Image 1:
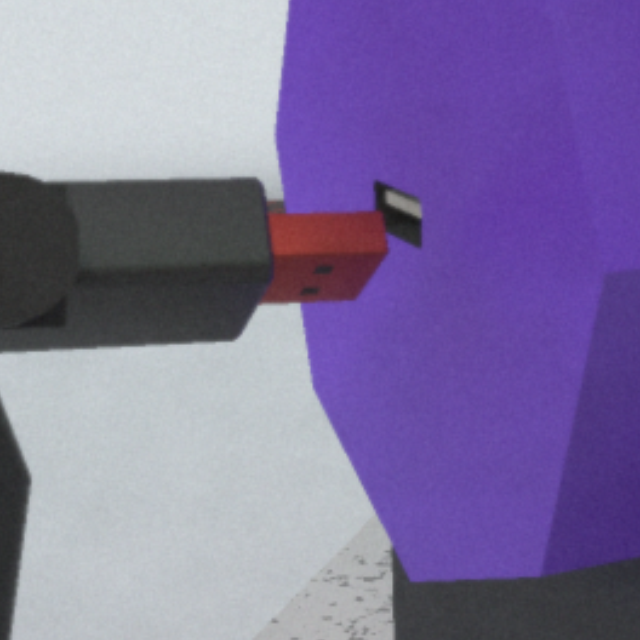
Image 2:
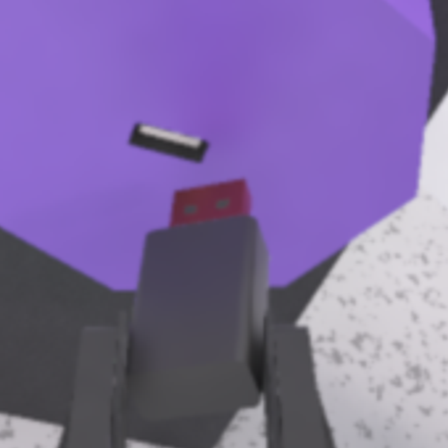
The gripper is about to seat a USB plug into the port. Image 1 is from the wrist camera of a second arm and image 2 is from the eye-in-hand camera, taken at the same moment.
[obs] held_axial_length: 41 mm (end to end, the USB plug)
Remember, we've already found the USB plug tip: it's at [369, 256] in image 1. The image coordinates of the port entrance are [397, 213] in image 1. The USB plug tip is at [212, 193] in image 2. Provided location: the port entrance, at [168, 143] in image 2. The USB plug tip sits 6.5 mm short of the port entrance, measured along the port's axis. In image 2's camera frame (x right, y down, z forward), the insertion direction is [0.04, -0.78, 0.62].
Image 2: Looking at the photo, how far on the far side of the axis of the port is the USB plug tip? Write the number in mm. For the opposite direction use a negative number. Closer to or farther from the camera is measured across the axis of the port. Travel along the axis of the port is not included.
+4.4

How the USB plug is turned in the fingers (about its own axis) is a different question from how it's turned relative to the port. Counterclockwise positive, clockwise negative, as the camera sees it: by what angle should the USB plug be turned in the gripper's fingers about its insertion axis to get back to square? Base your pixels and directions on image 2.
-16°

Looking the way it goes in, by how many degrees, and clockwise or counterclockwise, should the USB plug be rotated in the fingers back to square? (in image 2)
It should be rotated 16° clockwise back to square.

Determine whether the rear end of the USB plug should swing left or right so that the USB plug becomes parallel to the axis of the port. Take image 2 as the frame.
Right

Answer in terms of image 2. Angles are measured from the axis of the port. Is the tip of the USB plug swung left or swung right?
It's swung right.

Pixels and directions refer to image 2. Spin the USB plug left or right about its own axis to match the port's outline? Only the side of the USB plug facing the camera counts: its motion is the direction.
Right

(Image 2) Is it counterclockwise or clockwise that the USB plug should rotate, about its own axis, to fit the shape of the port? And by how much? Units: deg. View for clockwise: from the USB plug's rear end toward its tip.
Clockwise, 35°

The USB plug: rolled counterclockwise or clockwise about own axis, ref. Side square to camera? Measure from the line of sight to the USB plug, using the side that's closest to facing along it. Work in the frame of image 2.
Counterclockwise

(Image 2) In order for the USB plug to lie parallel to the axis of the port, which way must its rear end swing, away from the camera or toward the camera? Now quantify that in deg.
Away, 4°

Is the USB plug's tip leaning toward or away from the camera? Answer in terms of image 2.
It's leaning away from the camera.

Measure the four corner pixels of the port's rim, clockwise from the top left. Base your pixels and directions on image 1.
[373, 178], [420, 198], [422, 250], [374, 226]

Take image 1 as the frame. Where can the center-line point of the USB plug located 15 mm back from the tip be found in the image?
[219, 262]

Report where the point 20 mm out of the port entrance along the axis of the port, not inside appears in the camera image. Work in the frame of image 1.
[212, 232]

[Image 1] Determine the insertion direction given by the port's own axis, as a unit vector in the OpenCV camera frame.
[0.93, -0.04, 0.36]

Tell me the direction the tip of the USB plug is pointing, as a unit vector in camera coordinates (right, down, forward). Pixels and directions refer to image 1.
[0.95, 0.02, 0.30]

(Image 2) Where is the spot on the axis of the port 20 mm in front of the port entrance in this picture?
[161, 234]

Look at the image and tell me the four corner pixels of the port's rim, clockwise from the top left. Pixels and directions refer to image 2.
[135, 121], [211, 142], [200, 164], [126, 144]

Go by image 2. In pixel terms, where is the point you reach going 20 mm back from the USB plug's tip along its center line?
[203, 281]

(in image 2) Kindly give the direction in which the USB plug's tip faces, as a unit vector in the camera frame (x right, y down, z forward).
[0.08, -0.73, 0.68]

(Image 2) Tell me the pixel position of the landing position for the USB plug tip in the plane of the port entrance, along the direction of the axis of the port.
[213, 165]

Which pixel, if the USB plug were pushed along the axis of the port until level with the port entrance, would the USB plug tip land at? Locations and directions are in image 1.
[430, 249]

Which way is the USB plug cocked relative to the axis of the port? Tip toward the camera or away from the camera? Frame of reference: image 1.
Toward

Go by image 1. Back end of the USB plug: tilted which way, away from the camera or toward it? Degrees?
Away from the camera, 3°
